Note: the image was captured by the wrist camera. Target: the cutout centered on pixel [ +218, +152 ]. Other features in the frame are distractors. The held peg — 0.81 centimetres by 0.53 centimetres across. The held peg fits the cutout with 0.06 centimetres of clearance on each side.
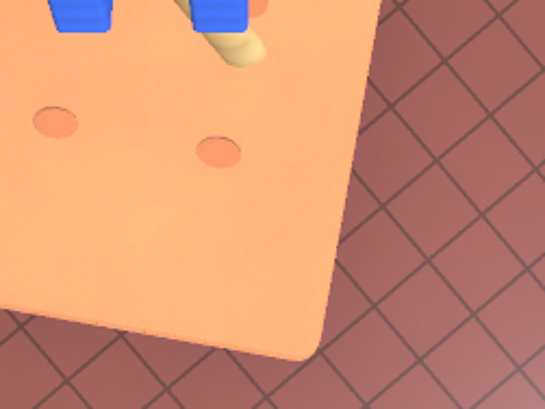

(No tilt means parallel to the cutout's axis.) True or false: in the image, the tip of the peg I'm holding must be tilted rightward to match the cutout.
False
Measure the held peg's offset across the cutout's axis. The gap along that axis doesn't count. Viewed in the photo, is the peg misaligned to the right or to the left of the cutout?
Right
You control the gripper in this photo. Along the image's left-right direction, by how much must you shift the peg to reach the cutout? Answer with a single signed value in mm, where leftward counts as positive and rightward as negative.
+6.3 mm
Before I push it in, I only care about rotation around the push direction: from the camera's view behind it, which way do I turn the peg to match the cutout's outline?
Clockwise
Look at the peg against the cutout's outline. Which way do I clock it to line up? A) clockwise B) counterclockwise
A
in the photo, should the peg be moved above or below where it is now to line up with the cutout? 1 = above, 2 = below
2
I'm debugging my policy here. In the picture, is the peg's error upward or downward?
Upward
